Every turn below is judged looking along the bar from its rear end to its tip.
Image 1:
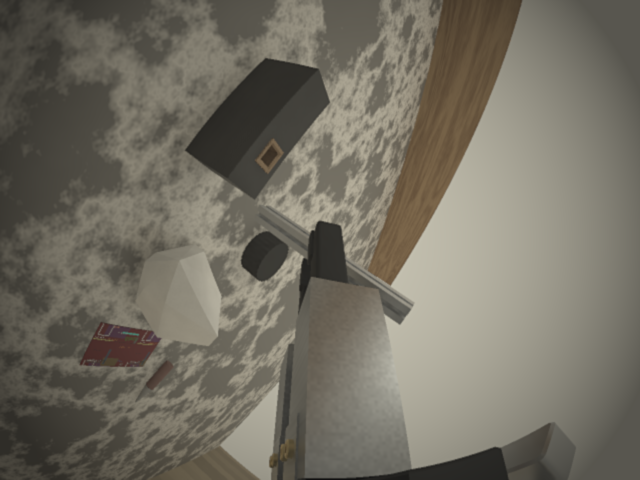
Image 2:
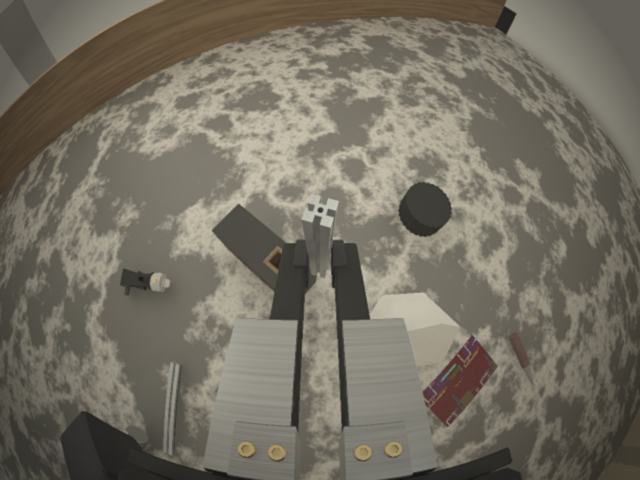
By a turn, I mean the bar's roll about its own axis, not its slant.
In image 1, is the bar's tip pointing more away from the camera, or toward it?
away
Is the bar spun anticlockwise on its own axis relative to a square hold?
no
